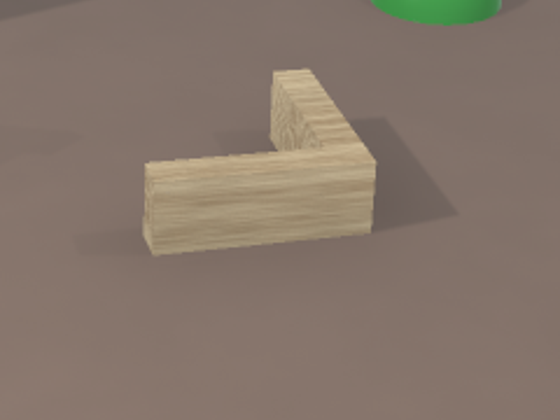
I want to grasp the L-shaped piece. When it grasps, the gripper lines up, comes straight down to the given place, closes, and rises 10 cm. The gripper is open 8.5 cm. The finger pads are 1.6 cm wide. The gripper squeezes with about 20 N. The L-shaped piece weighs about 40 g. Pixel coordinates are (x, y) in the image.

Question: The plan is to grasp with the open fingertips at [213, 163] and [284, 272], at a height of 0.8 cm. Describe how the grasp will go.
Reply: It's held firmly, and lifts cleanly.
